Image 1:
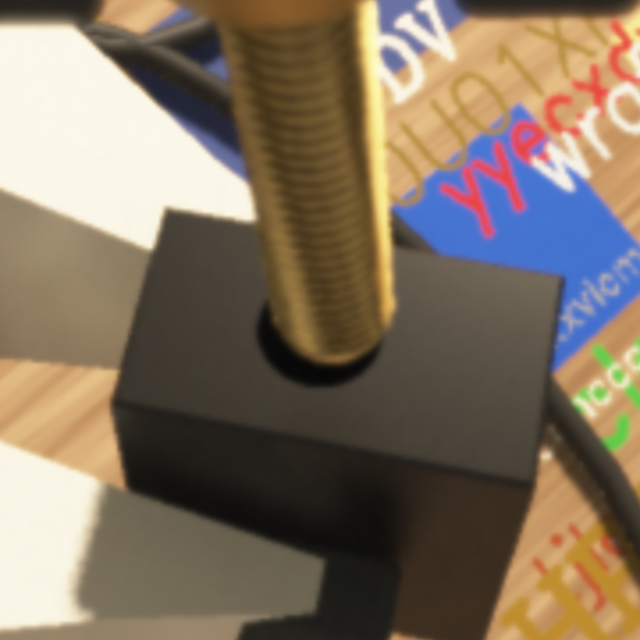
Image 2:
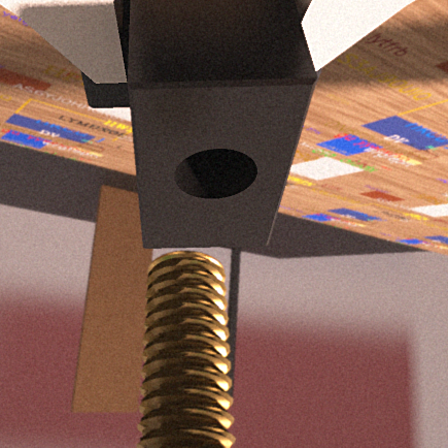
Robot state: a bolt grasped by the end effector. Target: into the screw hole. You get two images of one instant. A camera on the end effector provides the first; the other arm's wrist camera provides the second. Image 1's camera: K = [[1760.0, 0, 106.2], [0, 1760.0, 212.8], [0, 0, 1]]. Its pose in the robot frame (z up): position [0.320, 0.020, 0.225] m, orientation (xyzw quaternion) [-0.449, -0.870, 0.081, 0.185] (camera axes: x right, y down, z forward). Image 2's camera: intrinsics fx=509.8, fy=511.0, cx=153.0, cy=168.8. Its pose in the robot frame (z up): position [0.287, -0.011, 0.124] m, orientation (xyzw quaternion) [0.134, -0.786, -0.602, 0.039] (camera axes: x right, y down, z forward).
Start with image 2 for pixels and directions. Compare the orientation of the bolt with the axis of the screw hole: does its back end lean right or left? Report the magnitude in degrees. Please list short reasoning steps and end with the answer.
Tip at [185, 270]
10 mm back along its center line: [185, 370]
If it were straight, that would be at [191, 373]
The difference has a component of 4.8 px left
At about 11.35 px/mm, that's 4.8 / 11.35 = 0.4 mm
Its back end leans asin(0.4 / 10) = 2° that way, so its tip points right
Final answer: Left, 2 degrees
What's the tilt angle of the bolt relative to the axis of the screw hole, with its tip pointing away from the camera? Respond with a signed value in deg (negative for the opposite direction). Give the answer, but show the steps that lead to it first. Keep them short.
Tip at [185, 270]
10 mm back along its center line: [185, 370]
If it were straight, that would be at [191, 373]
The difference has a component of 2.6 px toward the camera
At about 3.46 px/mm, that's 2.6 / 3.46 = 0.8 mm
Its back end leans asin(0.8 / 10) = 5° that way, so its tip points away from the camera
Final answer: 5
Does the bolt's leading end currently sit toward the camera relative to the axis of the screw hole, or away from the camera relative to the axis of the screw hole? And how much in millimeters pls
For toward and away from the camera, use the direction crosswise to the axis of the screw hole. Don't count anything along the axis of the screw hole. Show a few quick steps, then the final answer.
Image 2: tip at [185, 270], screw hole at [215, 175]
Image 1: tip at [332, 311], screw hole at [319, 330]
Let g be the gap along the axis, d the offset away from image 2's camera, and s the offset to the right in image 2
s ≈ -3.9 mm
In image 2 it looks 9.2 mm out along the axis: 0.8 g + 0.6 d + 0.03 s = 9.2
In image 1 it looks 0.8 mm across the axis (right is positive): 1.0 d + 0.06 s = 0.8
Solving: g = 10.9 mm, d = 1.0 mm
Final answer: Away, 1.0 mm
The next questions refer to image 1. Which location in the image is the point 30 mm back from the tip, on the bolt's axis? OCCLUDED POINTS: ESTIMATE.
[301, 61]
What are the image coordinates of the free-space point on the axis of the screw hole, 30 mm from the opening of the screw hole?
[330, 98]
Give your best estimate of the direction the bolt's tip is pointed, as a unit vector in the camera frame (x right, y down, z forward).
[0.17, 0.48, 0.86]
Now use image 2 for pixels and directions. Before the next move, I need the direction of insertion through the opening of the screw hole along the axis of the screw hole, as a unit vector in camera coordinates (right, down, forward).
[-0.01, -0.79, 0.61]
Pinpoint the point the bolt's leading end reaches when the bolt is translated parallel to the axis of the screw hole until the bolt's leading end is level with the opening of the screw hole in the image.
[181, 183]
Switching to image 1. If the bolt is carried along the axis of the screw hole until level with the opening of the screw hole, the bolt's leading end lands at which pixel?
[328, 380]
